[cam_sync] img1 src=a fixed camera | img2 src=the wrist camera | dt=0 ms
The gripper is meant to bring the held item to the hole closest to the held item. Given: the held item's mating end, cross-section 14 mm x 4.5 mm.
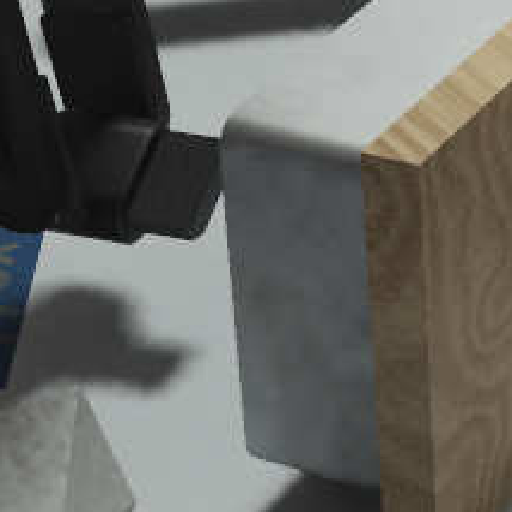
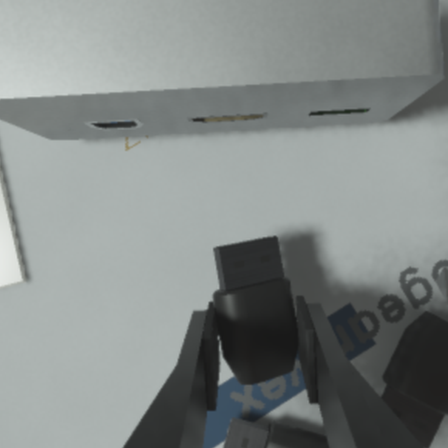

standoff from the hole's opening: 25.6 mm
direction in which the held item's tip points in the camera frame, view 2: [-0.17, -0.98, 0.05]
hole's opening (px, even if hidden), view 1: [393, 203]

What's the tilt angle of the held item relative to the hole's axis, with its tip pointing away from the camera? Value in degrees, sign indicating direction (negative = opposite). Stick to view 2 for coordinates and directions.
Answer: -1

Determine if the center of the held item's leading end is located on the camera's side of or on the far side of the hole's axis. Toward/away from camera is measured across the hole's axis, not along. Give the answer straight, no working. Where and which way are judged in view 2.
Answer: far side

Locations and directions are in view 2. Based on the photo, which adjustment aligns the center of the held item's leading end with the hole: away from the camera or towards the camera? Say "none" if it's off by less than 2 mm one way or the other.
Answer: towards
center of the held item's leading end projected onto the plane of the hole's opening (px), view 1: [387, 236]
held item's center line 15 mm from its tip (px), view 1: [107, 176]

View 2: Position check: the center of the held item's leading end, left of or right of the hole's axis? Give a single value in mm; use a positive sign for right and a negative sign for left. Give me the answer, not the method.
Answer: 1.7
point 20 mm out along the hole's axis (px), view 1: [255, 170]
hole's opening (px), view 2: [228, 118]
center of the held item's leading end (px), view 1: [212, 193]
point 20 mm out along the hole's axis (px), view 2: [233, 215]
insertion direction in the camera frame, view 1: [0.91, 0.21, -0.34]
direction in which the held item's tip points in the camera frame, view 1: [0.95, 0.15, -0.26]

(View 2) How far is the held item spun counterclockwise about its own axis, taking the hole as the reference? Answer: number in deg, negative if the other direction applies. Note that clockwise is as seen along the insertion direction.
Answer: -28
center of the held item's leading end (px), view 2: [243, 241]

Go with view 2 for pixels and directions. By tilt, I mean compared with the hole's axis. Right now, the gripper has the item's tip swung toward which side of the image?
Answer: Left
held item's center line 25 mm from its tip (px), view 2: [264, 360]
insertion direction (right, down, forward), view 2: [-0.06, -1.00, 0.07]
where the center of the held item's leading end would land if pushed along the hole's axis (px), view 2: [236, 121]

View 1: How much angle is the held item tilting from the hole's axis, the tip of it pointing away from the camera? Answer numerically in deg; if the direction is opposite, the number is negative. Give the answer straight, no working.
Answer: 5

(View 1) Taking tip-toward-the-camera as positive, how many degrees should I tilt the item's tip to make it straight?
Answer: 5 degrees
